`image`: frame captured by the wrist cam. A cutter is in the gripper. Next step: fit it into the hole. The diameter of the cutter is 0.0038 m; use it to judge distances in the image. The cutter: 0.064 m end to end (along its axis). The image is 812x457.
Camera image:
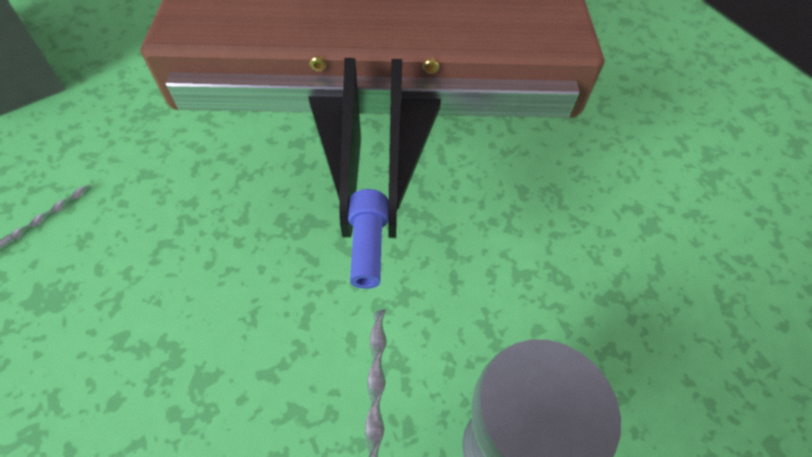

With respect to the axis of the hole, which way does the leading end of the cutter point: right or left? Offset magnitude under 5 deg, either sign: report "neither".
neither

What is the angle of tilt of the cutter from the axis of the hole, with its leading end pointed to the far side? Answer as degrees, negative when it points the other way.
11

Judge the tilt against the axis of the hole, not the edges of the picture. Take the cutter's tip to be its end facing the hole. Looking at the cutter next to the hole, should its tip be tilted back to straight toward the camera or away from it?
Its tip should be tilted back toward the camera.

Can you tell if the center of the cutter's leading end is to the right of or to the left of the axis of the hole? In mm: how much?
Right, 4 mm

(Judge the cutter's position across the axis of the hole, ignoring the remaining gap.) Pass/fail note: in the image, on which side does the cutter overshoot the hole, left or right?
Right

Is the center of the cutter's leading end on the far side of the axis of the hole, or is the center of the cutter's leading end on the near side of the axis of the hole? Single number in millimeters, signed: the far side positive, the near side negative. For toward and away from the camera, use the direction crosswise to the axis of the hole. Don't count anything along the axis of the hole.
0

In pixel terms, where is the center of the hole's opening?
(365, 282)

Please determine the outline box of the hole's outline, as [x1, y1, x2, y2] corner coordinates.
[356, 278, 373, 285]

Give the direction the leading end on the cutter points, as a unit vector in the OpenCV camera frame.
[0.00, -0.72, 0.69]

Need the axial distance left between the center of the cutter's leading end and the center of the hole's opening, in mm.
8 mm

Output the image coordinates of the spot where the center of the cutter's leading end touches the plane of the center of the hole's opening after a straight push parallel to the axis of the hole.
(380, 281)

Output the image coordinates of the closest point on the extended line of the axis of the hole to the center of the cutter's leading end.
(363, 313)
